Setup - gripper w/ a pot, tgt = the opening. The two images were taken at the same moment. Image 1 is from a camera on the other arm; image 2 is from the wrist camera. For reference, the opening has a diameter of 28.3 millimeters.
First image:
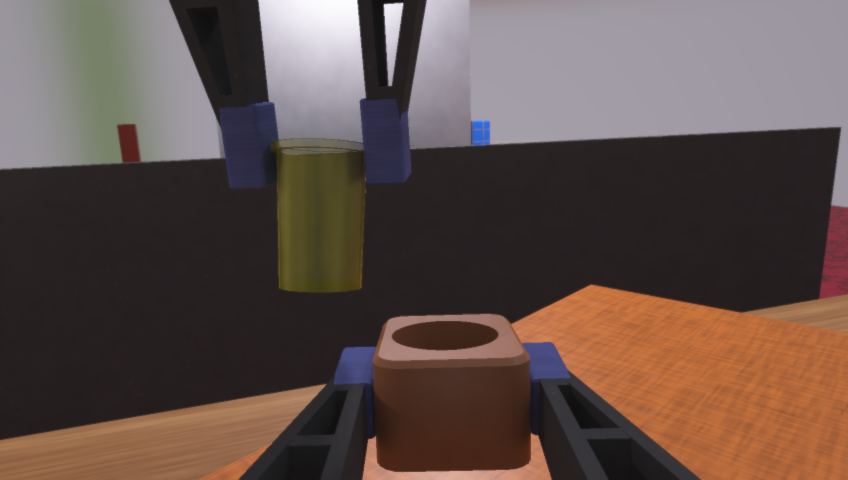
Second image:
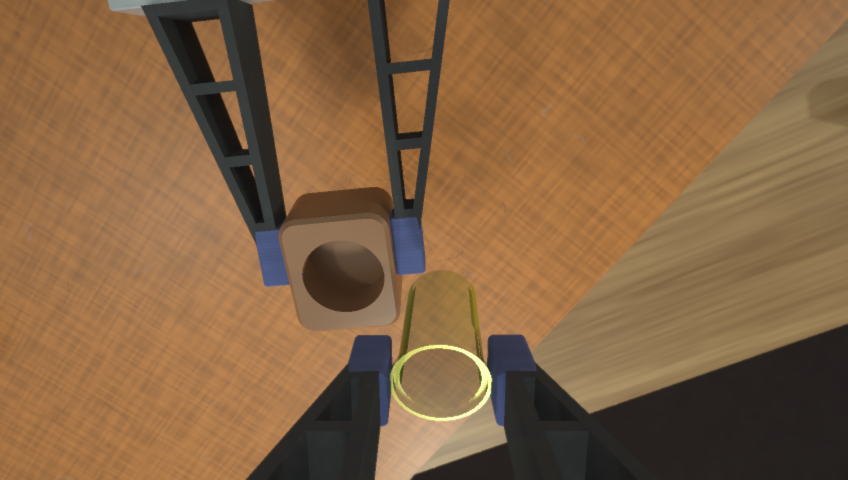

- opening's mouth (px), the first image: (444,334)
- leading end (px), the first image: (320,287)
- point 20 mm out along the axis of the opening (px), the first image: (442,259)
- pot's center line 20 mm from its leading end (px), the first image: (321,213)
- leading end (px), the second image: (442,298)
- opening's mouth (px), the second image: (343,277)
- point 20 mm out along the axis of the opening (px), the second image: (335,309)
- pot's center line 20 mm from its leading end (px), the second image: (441,339)
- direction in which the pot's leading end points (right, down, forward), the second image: [0.05, -0.50, 0.86]
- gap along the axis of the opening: 1.29 cm
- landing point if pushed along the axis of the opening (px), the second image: (440,278)
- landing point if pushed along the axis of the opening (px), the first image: (323,333)
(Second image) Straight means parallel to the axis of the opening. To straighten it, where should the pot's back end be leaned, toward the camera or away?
It should be leaned toward the camera.
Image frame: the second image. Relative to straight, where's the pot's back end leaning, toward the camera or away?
It's leaning away from the camera.
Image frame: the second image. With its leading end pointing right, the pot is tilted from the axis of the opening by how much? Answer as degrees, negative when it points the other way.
2
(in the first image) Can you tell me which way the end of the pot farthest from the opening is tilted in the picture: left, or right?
Right
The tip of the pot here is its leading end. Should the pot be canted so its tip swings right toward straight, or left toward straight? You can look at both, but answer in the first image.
Right
